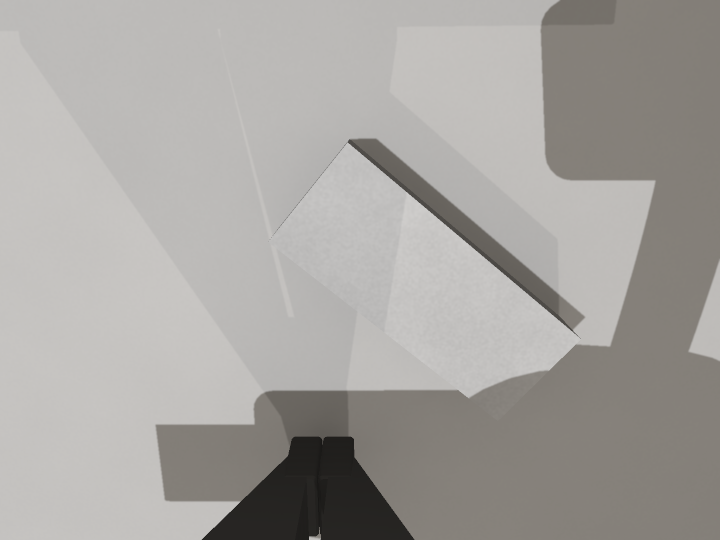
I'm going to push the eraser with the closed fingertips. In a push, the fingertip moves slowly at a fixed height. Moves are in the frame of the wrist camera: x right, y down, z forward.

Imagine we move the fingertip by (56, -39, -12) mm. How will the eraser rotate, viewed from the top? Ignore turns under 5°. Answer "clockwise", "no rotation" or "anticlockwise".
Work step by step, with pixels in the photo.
The push goes from (323, 463) to (591, 294).
In the photo, it goes mostly right.
The center of mass is at (424, 281).
The push's line passes below the center of mass.
Pushing right, below the center of mass, turns it counterclockwise.
Answer: anticlockwise
